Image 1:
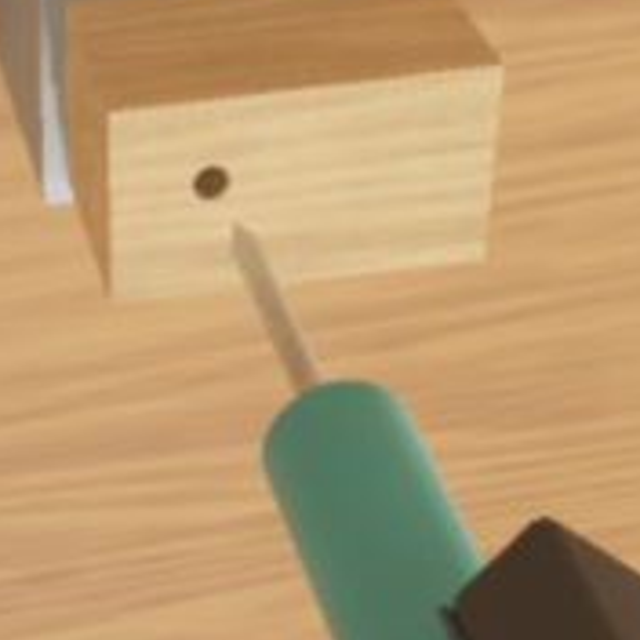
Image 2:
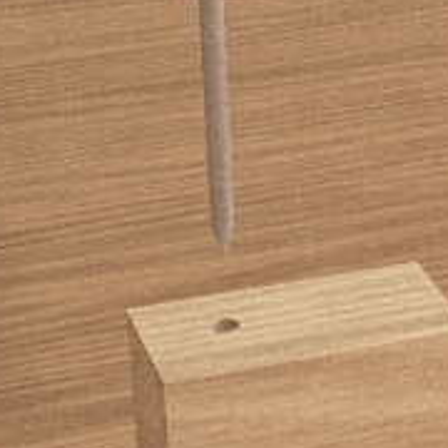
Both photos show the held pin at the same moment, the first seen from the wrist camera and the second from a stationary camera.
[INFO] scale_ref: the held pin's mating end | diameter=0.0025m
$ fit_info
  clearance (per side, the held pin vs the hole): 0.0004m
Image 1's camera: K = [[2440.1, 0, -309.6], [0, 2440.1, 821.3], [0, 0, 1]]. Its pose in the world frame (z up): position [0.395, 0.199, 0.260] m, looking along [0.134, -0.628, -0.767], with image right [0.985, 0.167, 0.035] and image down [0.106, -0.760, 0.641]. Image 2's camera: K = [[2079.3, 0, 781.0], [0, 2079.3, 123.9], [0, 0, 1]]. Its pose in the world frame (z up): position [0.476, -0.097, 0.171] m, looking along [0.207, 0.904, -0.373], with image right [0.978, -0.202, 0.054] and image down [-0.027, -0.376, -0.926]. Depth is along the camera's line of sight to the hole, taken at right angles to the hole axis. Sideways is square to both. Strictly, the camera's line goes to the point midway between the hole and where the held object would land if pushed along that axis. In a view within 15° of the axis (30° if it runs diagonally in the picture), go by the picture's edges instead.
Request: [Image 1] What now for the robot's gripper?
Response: It's lined up and straight, so slide it straight in.
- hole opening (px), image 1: [211, 183]
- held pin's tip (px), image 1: [235, 225]
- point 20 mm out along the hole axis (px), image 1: [260, 290]
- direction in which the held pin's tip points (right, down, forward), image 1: [-0.04, -0.64, 0.77]
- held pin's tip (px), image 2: [223, 255]
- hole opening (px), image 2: [224, 325]
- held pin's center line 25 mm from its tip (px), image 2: [212, 39]
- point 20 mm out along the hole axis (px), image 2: [215, 159]
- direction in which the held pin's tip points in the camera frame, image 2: [-0.05, 0.93, 0.37]
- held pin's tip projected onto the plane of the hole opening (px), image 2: [227, 324]
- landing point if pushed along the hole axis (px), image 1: [215, 181]
